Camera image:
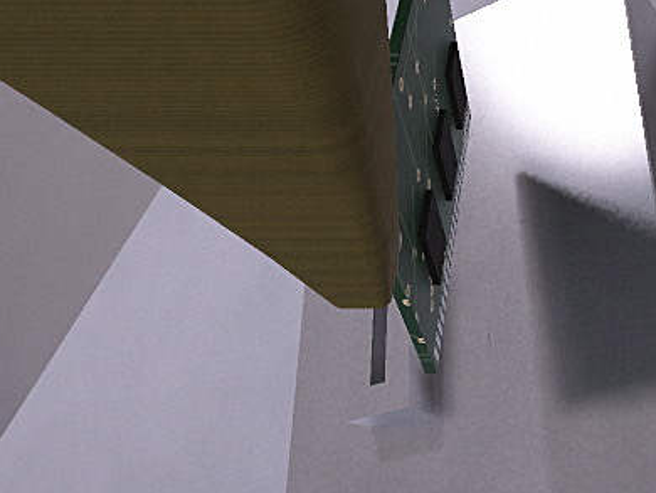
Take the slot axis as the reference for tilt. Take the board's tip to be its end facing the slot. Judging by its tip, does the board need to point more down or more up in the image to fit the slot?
up
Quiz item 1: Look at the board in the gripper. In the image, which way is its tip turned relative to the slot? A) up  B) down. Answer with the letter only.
B
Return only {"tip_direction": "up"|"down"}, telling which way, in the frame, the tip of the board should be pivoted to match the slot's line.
{"tip_direction": "up"}
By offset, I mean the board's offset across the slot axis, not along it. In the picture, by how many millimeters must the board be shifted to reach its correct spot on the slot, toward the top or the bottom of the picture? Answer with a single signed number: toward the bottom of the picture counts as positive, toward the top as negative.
+7 mm
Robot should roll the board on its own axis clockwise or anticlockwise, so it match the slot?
anticlockwise
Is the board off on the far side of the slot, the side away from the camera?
No
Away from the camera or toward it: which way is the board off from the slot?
toward
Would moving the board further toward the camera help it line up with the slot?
No
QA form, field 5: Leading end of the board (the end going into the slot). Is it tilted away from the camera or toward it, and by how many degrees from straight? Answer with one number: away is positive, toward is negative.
19°
